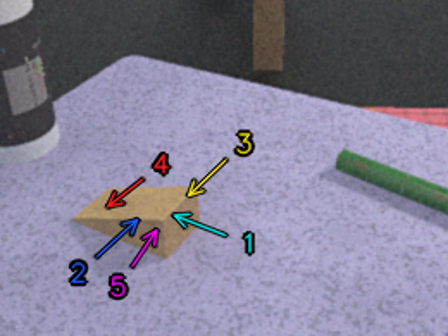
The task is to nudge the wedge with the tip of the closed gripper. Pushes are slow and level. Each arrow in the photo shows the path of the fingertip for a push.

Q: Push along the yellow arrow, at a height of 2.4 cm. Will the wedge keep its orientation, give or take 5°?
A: No.
